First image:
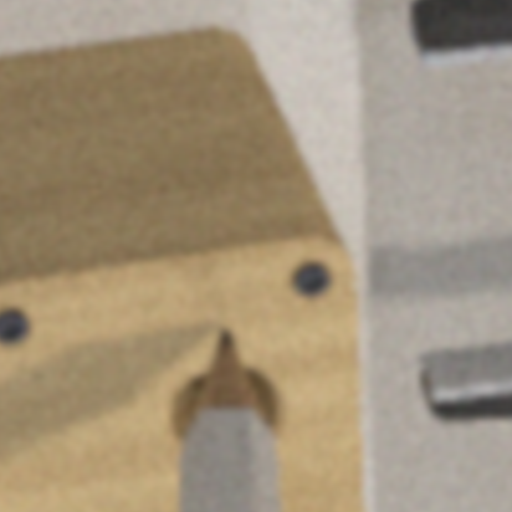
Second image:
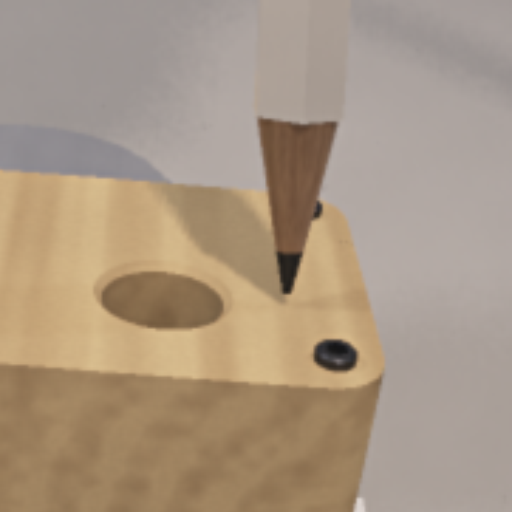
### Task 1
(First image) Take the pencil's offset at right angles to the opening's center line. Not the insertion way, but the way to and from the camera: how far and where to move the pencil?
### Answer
13.2 mm farther from the camera
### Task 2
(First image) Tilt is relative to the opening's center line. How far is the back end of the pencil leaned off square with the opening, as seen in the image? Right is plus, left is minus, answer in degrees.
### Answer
-10°
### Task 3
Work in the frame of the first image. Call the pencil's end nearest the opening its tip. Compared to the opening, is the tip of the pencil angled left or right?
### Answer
Right.
